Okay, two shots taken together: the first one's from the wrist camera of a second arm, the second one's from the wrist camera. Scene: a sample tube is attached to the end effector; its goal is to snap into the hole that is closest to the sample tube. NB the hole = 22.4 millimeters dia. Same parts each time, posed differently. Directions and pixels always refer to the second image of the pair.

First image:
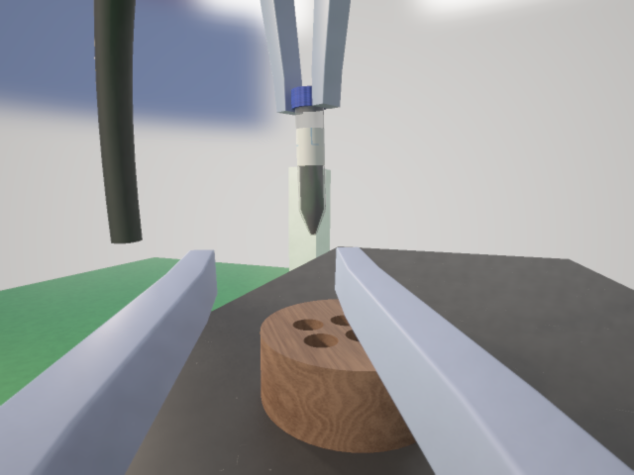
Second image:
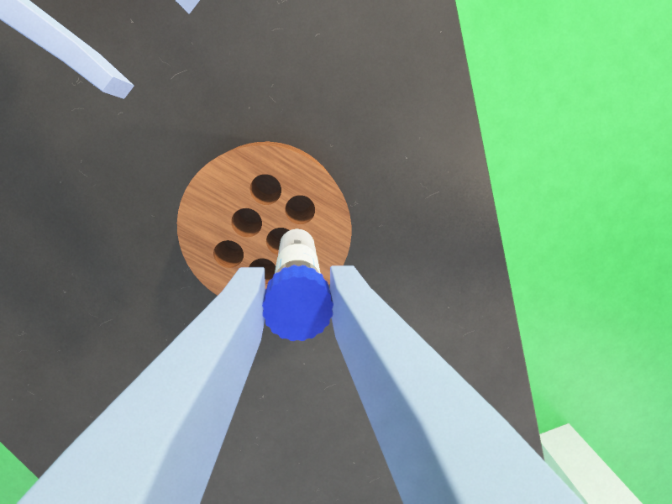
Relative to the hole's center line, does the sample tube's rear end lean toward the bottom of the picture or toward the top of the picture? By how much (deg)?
up, 4°
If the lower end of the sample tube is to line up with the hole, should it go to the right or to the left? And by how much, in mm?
right, 3 mm
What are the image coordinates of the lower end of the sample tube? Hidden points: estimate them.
(297, 238)

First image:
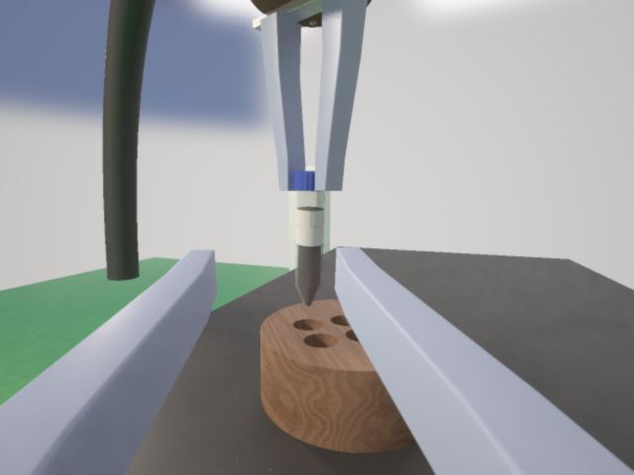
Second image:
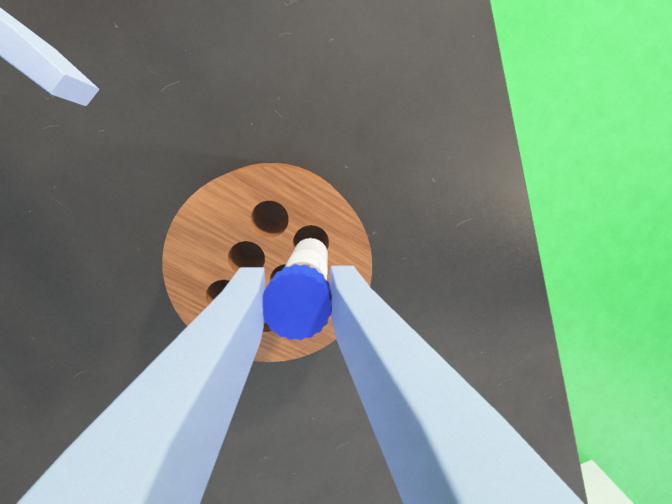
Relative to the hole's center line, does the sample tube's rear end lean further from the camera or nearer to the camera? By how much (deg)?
nearer, 5°
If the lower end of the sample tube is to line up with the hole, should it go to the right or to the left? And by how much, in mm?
0 mm
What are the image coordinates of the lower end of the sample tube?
(312, 249)

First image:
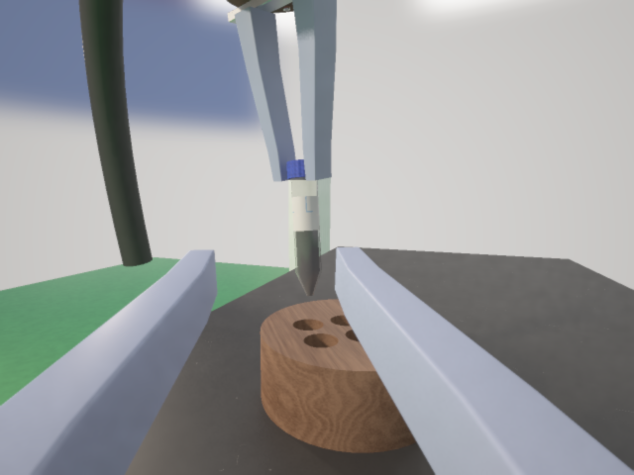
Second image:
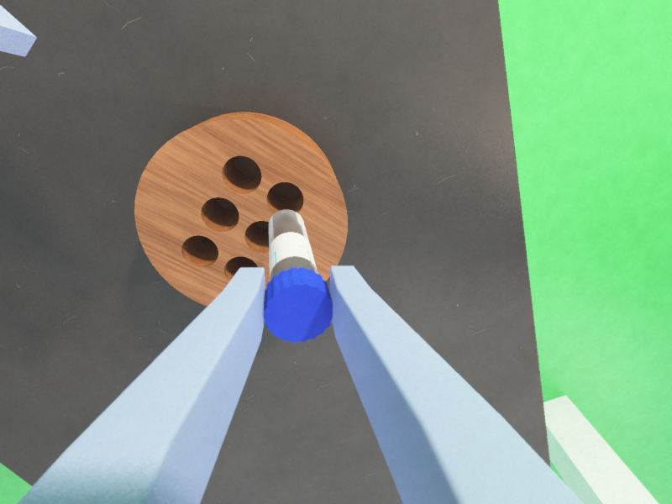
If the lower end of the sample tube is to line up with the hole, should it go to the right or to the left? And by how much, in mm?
0 mm
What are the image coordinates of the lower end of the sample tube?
(284, 215)

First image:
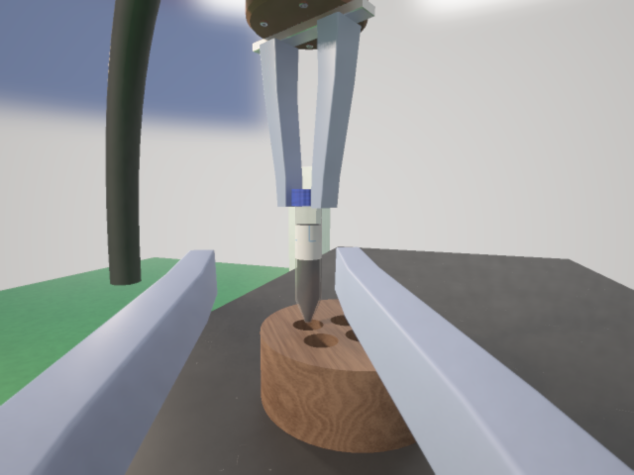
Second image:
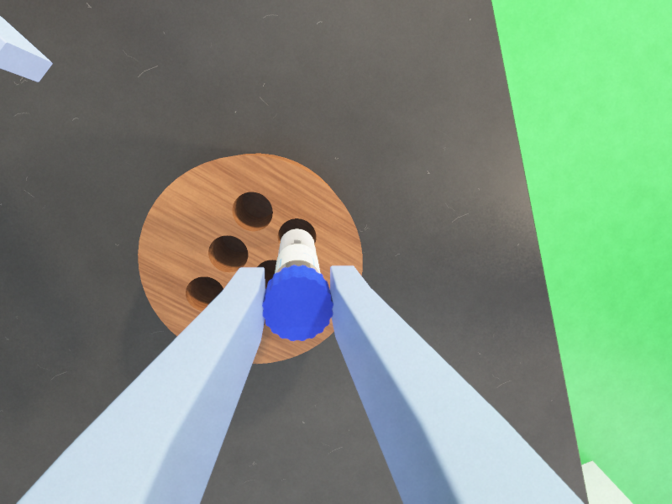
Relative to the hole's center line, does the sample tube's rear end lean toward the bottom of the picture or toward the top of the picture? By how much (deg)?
0°
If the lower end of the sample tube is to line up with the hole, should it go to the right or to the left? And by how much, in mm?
0 mm
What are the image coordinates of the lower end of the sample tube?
(297, 238)

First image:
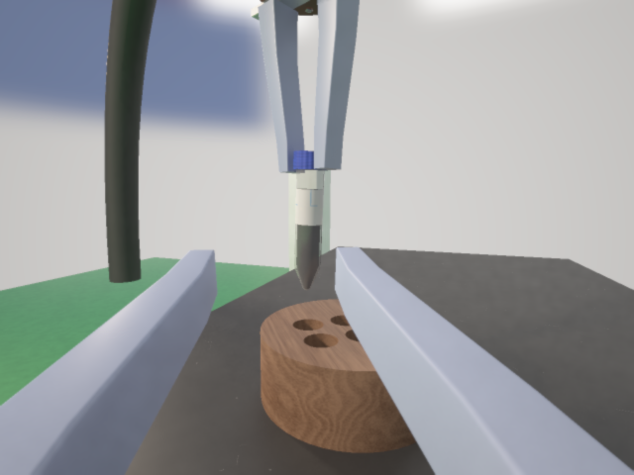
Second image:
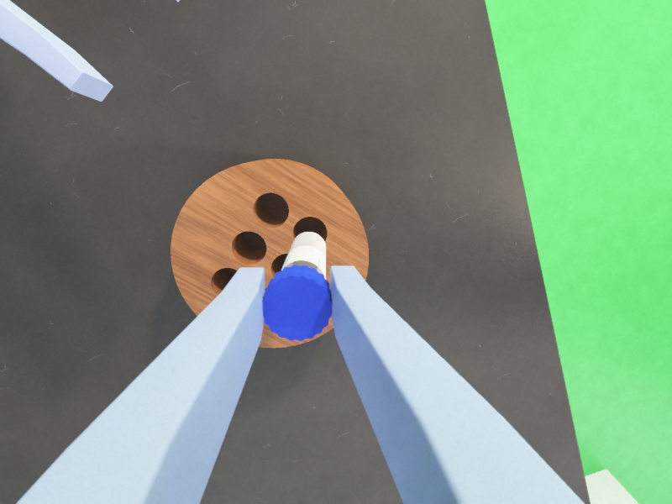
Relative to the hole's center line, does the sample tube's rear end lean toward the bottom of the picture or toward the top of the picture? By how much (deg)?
up, 1°
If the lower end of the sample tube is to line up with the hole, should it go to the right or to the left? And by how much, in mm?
0 mm
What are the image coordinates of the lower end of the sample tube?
(310, 241)

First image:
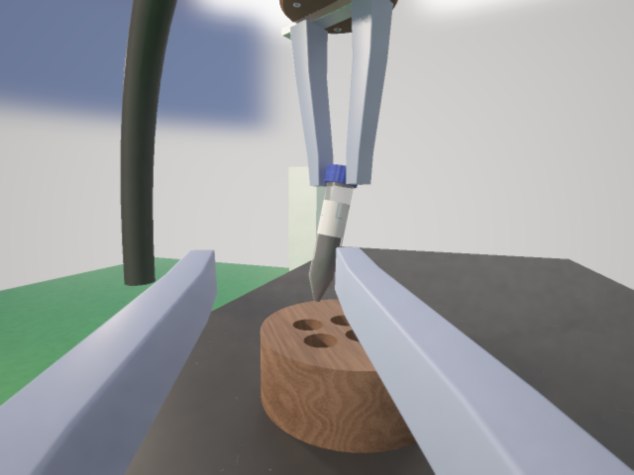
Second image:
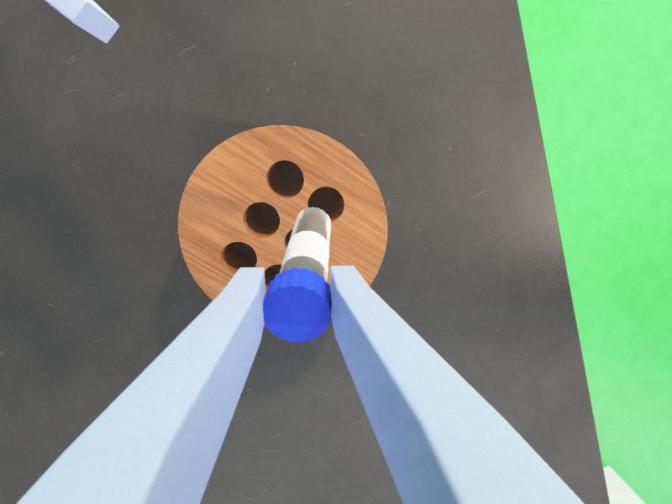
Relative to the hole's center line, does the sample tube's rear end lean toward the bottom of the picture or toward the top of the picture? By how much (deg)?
down, 11°
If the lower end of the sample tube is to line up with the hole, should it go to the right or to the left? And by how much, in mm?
right, 7 mm
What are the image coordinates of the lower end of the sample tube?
(315, 212)
